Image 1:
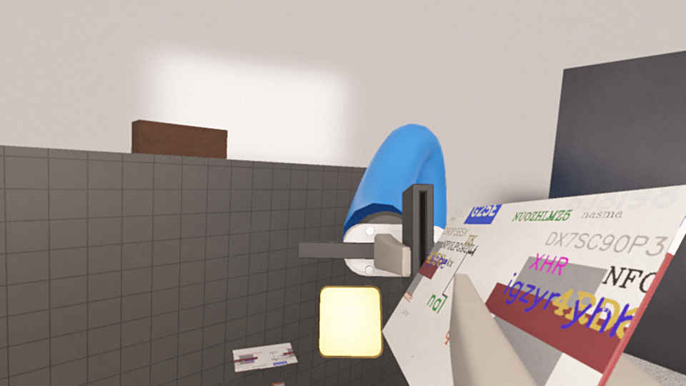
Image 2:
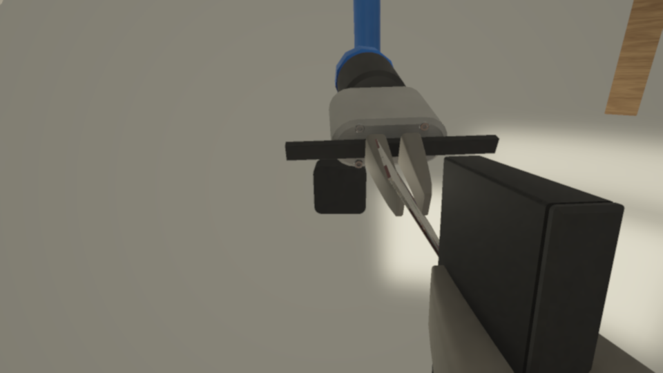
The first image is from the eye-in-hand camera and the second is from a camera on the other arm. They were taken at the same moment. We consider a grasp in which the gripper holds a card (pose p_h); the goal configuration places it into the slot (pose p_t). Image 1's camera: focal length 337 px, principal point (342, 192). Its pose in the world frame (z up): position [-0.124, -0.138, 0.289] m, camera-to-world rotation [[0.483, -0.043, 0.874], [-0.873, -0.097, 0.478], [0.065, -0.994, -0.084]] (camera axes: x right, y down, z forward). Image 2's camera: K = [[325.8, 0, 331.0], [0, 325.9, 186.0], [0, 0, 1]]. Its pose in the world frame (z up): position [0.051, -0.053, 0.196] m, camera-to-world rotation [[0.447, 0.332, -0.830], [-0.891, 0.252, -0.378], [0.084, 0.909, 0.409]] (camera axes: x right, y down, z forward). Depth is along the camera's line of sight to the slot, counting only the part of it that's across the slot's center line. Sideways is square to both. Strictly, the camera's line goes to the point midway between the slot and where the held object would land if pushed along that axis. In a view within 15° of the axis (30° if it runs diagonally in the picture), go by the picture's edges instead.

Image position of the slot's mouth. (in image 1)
(423, 262)

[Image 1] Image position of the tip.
(421, 269)

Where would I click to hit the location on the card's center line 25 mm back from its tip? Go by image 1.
(443, 280)

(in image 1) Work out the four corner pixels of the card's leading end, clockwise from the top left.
(454, 211), (456, 213), (386, 329), (384, 327)

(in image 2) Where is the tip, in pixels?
(444, 263)

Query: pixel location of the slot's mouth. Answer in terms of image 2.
(453, 277)

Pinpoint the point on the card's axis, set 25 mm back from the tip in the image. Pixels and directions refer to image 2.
(426, 227)

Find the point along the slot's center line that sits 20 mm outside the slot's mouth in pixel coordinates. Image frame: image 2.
(428, 243)

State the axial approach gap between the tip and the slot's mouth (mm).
3.0

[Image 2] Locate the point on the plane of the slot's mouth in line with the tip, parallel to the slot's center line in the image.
(448, 269)

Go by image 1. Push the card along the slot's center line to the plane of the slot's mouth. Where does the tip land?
(419, 268)

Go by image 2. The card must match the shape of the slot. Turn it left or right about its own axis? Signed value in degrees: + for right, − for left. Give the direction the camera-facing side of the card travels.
+32

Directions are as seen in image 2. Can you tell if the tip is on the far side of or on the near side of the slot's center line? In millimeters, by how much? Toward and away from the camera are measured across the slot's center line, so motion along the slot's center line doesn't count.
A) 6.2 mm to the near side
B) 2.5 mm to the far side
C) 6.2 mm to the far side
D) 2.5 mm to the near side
D

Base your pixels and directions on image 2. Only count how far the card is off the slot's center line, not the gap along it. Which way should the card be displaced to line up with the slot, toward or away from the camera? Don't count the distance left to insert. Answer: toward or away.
away

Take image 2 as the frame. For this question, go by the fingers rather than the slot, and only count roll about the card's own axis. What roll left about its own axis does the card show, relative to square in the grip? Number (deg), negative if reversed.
+32
